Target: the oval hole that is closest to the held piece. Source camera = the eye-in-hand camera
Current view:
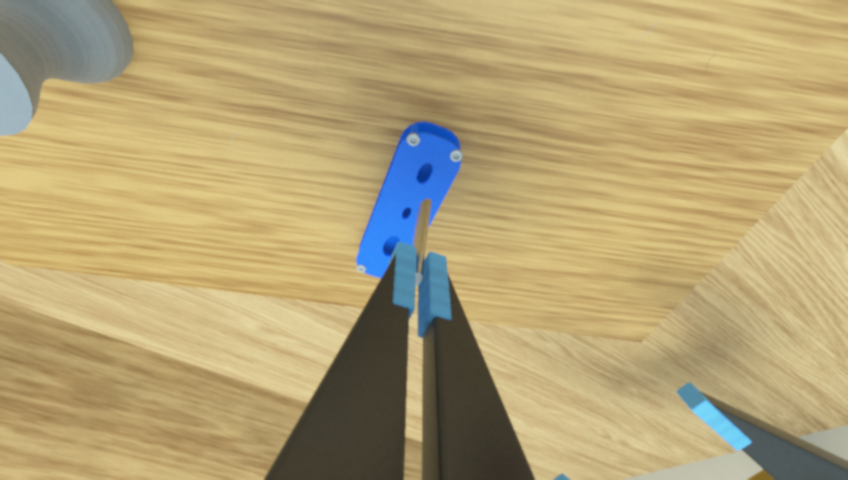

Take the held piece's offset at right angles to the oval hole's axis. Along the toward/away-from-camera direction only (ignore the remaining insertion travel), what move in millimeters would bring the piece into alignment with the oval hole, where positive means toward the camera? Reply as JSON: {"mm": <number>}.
{"mm": -2}

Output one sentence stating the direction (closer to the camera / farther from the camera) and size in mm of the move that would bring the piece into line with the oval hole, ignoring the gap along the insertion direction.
Move it 2 mm farther from the camera.

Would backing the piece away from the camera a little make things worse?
No

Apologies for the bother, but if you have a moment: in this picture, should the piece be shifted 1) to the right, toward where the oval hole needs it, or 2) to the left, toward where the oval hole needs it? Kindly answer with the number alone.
2

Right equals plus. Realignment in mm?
-1 mm

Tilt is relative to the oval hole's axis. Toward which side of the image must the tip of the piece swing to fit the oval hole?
Left

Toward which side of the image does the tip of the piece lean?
Right

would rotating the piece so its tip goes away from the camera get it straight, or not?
yes

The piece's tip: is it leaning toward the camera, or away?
toward
